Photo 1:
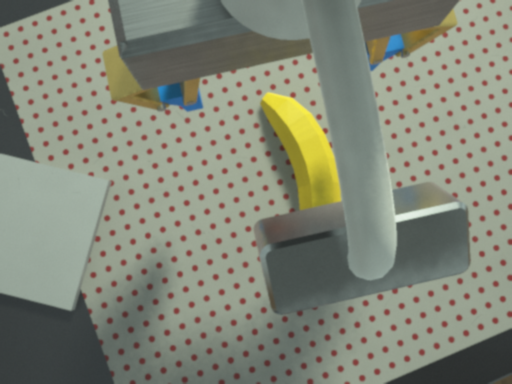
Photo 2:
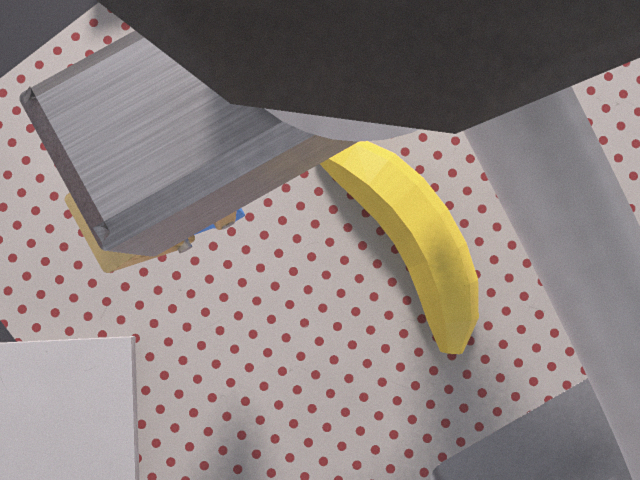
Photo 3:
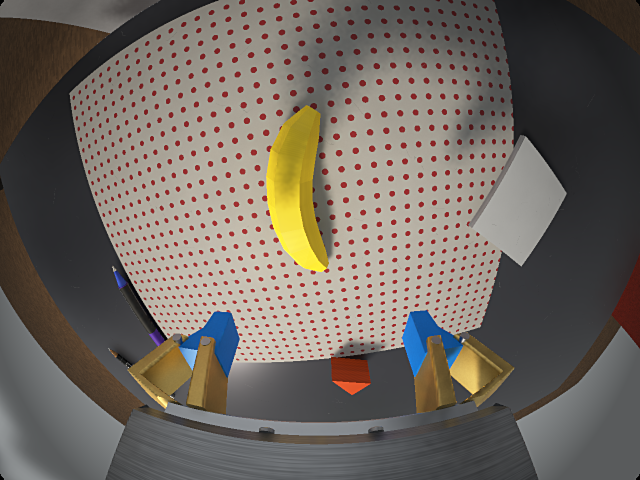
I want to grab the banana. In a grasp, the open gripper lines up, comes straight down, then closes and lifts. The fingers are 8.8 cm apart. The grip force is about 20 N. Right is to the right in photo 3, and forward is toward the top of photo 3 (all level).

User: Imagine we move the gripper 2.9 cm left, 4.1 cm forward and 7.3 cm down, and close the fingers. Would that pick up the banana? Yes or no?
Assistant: Yes

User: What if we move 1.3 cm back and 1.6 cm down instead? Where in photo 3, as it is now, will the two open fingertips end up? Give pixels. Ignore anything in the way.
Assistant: (247, 322) and (394, 321)

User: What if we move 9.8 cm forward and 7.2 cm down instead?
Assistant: (249, 120) and (391, 119)
